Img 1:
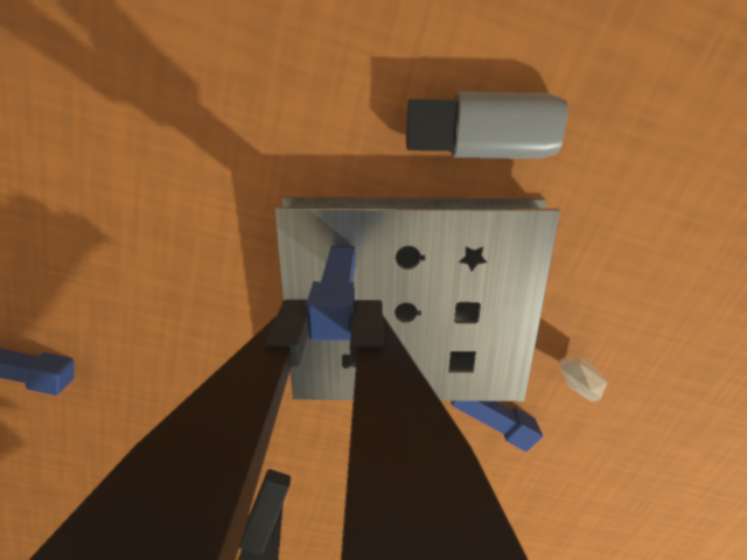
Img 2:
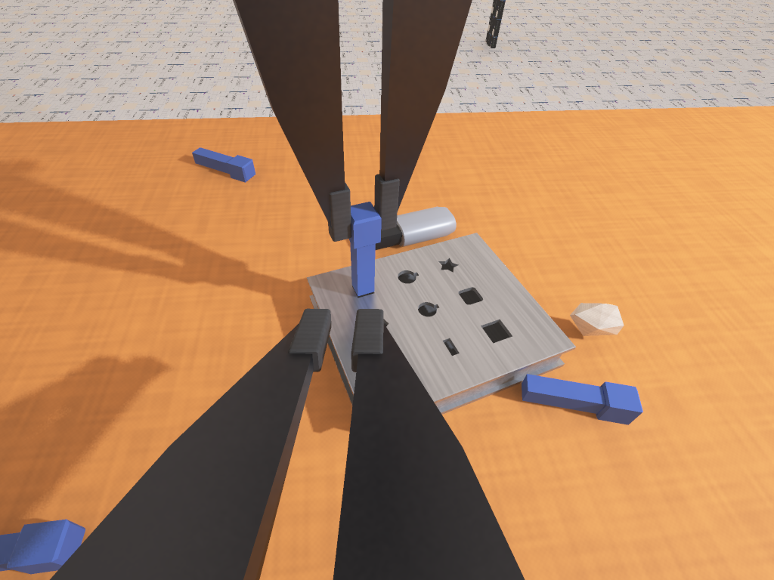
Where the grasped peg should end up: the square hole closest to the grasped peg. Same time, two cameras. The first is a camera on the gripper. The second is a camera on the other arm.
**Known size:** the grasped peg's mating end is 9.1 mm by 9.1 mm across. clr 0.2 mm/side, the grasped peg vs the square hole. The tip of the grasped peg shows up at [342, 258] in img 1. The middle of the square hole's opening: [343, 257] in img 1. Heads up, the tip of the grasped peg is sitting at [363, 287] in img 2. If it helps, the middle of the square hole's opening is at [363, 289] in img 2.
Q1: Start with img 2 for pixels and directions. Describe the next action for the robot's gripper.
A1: It's lined up and straight, so slide it straight in.
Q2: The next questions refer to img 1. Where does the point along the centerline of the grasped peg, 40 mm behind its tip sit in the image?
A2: [332, 308]
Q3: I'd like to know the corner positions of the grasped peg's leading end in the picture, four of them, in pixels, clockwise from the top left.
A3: [330, 247], [354, 247], [354, 269], [331, 268]
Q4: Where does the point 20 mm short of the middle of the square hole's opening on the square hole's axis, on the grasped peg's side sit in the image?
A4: [339, 278]
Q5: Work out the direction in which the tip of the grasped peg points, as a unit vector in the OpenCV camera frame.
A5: [0.01, -0.43, 0.90]
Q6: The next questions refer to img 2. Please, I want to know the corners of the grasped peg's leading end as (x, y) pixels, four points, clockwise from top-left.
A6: [351, 284], [368, 279], [374, 291], [357, 296]
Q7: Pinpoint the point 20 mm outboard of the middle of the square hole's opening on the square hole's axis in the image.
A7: [362, 261]
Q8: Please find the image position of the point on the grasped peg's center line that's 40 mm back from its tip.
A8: [362, 227]
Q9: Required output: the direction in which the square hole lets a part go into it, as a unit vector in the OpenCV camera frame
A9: [-0.03, 0.67, 0.74]
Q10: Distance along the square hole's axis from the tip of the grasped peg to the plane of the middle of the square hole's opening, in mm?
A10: 1 mm
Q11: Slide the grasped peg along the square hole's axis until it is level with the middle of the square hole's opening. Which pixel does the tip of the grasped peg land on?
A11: [363, 289]
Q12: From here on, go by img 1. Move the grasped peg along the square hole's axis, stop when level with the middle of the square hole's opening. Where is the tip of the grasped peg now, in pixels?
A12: [343, 257]
